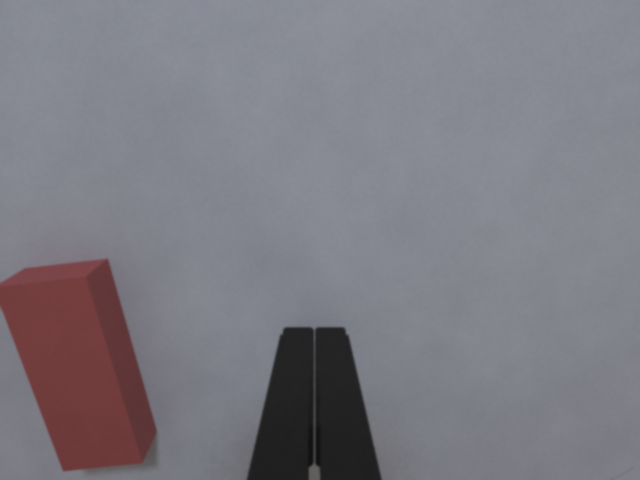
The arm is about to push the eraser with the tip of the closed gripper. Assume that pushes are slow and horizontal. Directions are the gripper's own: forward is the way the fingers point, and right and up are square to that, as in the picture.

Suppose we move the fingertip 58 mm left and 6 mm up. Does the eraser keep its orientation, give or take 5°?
No

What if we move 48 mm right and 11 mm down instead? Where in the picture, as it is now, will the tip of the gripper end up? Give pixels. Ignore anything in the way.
(505, 379)
